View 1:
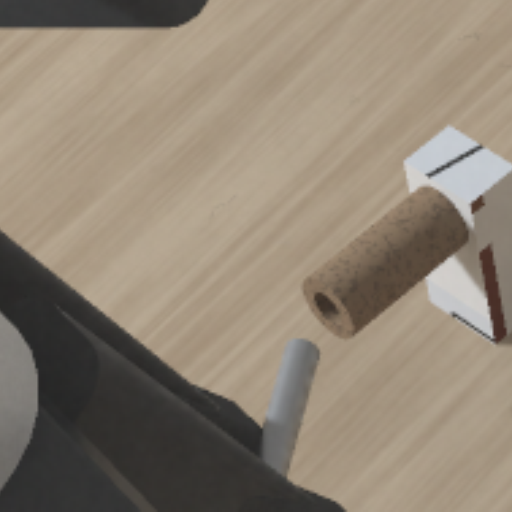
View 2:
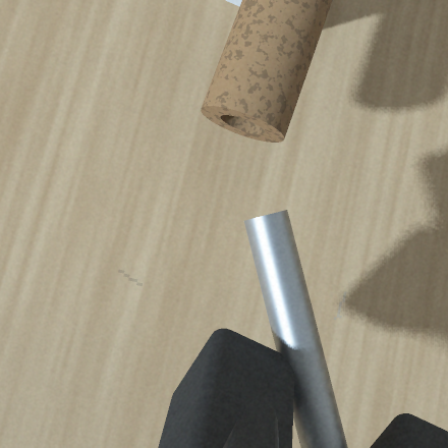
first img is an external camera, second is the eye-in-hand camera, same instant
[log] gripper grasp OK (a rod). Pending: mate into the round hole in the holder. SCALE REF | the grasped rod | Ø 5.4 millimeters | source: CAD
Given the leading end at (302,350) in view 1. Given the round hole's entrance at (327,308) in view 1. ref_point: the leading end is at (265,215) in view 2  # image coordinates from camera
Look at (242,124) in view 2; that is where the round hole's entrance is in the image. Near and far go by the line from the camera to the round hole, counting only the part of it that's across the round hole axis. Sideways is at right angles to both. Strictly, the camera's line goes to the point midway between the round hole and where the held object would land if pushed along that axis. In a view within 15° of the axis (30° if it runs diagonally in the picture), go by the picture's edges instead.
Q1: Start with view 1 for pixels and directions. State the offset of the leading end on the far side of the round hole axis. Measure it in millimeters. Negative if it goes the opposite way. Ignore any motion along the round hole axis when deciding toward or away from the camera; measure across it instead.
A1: -6.5

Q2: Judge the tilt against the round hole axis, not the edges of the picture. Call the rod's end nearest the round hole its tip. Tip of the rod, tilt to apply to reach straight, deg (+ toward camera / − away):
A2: 22.0°

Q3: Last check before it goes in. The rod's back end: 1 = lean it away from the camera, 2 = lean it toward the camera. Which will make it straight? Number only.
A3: 1

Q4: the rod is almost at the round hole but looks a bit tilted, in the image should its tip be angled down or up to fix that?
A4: its tip should be angled down.

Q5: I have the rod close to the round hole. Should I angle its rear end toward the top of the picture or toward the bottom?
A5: Top

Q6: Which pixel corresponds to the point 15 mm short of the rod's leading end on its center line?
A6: (281,428)

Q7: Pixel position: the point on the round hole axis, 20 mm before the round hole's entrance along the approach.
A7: (233,385)

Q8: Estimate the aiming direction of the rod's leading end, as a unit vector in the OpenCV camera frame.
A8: [0.27, -0.59, 0.76]

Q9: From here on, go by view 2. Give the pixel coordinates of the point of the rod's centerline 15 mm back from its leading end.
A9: (296,336)

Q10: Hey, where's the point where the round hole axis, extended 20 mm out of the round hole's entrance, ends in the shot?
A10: (187,276)

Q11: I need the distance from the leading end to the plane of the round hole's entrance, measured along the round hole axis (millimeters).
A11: 10.3

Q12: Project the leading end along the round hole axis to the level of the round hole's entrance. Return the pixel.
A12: (292,137)

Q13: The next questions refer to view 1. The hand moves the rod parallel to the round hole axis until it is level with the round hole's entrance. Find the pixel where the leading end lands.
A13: (351,310)
